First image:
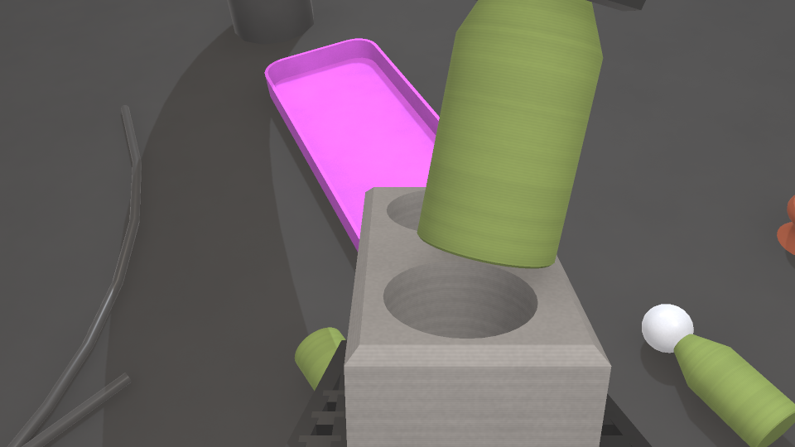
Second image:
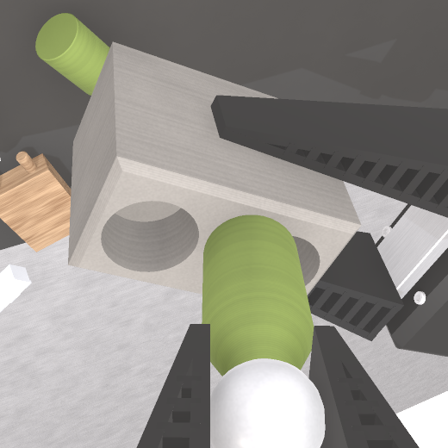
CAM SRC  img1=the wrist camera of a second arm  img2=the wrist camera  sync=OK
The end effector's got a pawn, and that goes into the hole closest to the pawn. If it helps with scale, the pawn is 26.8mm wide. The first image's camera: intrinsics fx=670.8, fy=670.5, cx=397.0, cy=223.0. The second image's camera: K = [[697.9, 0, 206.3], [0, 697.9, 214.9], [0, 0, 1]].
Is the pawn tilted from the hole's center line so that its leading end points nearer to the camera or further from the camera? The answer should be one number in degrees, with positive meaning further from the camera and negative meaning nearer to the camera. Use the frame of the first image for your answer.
-14

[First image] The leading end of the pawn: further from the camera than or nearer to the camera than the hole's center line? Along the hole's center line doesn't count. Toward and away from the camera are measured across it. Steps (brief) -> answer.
The first image: leading end at (484, 247), hole at (459, 295)
The second image: leading end at (250, 255), hole at (275, 268)
Let g be the gap along the axis, d the offset away from the first image's camera, and s the offset to the right in the first image
s ≈ 4.1 mm
In the first image it looks 9.5 mm out along the axis: 0.87 g + 0.49 d - 0.01 s = 9.5
In the second image it looks -5.2 mm out along the axis: 0.74 g - 0.48 d - 0.47 s = -5.2
Solving: g = 3.8 mm, d = 12.7 mm
So: Further

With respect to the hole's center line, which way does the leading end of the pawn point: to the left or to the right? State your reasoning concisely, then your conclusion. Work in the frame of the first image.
Leading end at (484, 247)
30 mm back along its center line: (518, 91)
If it were straight, that would be at (493, 92)
The difference has a component of 26.0 px to the right
At about 5.64 px/mm, that's 26.0 / 5.64 = 4.6 mm
Its tail end leans asin(4.6 / 30) = 9° that way, so its leading end points to the left
So: Left
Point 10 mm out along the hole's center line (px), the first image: (462, 245)
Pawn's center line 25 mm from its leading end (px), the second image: (254, 305)
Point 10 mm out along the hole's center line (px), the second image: (281, 293)
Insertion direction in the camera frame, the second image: [-0.12, -0.66, 0.74]
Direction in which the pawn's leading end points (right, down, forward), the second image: [0.01, -0.46, 0.89]
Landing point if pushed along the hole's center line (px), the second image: (248, 246)
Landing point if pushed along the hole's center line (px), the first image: (483, 265)
